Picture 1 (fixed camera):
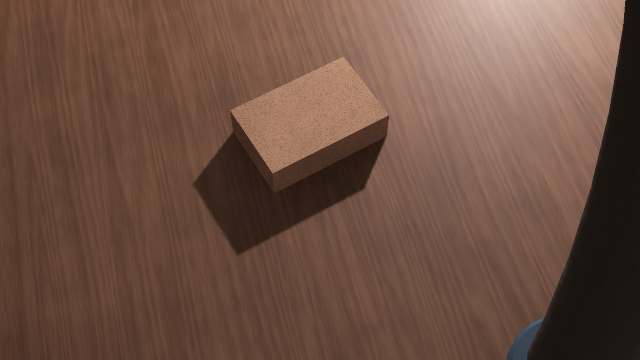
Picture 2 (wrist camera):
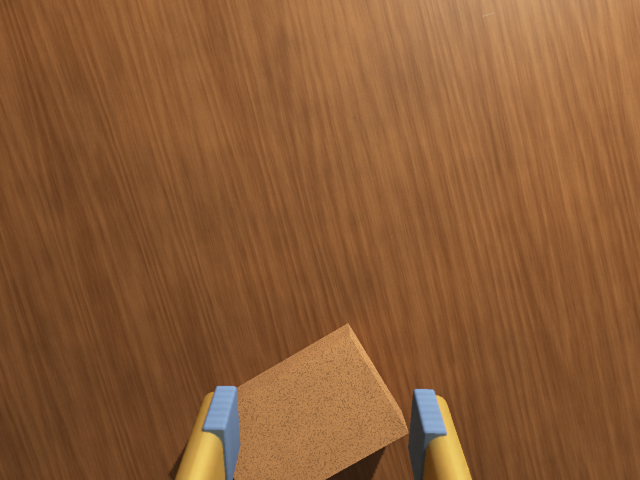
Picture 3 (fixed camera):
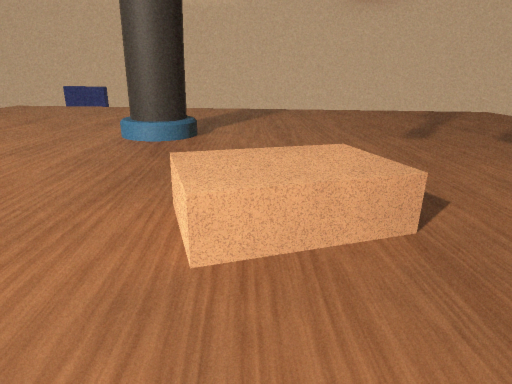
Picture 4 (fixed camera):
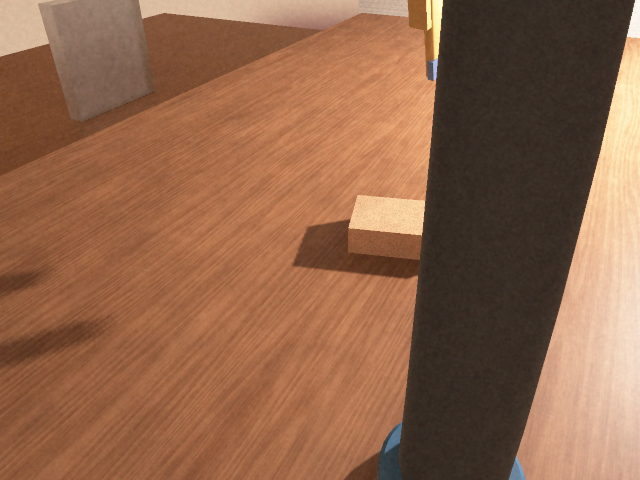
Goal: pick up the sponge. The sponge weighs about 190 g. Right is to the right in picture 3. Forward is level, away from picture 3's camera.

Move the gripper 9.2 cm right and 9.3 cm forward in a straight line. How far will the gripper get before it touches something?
All the way
